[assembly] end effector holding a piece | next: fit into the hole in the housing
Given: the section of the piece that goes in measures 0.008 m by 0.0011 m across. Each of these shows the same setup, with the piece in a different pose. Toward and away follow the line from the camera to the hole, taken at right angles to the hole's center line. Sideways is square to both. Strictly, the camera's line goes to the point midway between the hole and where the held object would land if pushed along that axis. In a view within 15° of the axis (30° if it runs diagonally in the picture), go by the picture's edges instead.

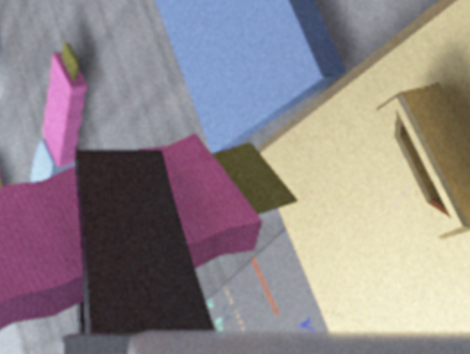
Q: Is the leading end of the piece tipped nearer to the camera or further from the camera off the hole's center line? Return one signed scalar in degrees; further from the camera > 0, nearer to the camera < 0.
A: 2

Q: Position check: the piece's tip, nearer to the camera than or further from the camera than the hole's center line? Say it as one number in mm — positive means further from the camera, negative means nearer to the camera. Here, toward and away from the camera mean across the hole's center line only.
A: 5

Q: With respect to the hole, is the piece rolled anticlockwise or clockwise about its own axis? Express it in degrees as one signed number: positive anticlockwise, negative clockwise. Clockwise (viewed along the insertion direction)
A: 26
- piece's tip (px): (273, 174)
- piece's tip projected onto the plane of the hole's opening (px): (375, 147)

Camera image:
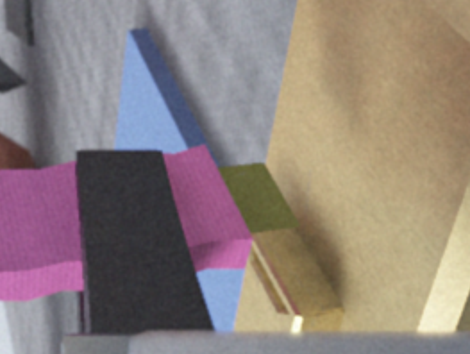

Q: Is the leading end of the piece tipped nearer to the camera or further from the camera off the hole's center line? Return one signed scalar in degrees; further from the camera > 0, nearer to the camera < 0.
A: 0

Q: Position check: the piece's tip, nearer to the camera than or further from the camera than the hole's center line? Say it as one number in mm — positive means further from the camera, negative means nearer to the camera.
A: -11

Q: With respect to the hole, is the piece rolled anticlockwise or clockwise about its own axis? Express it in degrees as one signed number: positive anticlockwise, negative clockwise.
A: -4
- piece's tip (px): (280, 196)
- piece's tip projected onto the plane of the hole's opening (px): (291, 195)

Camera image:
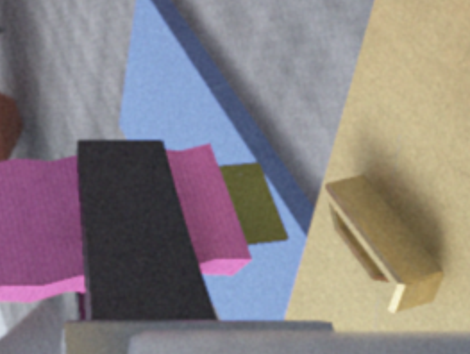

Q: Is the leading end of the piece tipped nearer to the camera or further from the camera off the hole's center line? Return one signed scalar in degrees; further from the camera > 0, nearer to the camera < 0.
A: 8

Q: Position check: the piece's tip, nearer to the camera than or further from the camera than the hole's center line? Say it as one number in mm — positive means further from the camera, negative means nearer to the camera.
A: -5

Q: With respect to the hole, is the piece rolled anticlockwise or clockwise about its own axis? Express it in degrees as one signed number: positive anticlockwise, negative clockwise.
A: -20
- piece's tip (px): (271, 202)
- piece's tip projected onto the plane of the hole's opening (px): (358, 181)

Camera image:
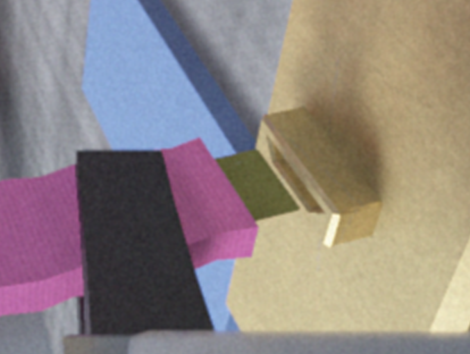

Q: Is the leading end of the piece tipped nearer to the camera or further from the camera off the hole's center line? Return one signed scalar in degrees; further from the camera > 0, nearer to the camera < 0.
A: 0

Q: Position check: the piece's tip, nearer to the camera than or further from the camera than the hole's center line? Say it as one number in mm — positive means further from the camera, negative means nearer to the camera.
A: 0

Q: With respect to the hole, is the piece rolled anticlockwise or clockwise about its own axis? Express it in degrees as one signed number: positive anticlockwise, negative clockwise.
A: 0
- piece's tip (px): (278, 182)
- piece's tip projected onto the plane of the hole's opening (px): (291, 178)

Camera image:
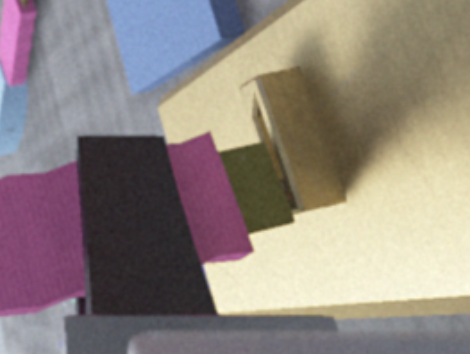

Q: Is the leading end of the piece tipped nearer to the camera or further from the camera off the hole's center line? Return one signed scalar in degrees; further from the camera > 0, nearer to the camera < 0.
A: 0

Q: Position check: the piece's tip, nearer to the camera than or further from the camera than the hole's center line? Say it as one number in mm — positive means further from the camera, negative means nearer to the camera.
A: 0

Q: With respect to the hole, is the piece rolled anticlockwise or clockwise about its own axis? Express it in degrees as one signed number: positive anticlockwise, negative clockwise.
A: 7
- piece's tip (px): (277, 182)
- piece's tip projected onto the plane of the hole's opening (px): (279, 182)

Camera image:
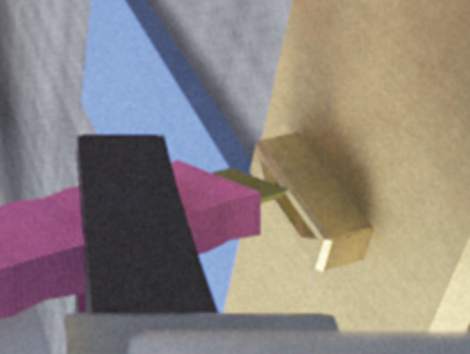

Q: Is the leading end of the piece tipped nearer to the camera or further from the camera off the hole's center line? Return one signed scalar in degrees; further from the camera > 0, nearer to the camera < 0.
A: 16

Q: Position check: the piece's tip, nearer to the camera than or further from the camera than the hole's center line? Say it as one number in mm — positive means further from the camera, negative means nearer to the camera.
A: 2

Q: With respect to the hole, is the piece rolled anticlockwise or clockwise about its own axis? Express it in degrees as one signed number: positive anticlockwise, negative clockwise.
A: 27
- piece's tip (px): (259, 183)
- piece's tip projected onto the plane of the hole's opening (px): (269, 180)

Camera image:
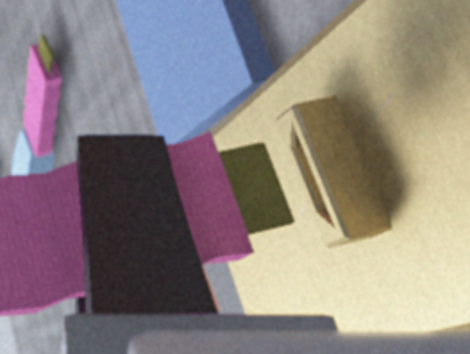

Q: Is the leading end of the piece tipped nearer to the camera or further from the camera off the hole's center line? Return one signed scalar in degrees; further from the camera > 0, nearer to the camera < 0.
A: 0

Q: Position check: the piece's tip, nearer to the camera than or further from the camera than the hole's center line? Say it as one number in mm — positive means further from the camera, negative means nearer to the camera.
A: 0

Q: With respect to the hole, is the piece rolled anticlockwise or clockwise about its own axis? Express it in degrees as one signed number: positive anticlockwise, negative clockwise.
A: 0
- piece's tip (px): (277, 182)
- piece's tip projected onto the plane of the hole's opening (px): (308, 175)

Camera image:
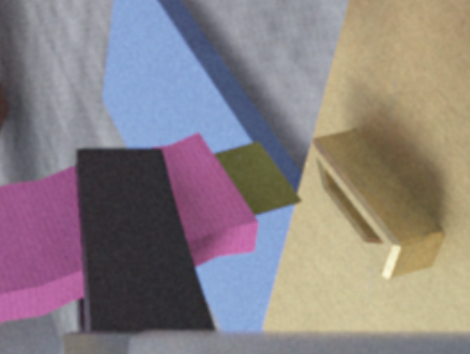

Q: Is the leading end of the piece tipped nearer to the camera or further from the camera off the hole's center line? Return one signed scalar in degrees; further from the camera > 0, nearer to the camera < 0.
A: -3

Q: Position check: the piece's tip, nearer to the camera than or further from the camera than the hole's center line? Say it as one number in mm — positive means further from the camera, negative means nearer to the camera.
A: 3

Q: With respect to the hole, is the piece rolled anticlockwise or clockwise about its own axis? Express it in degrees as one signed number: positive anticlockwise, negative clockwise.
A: 0
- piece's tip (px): (279, 174)
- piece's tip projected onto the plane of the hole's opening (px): (314, 165)
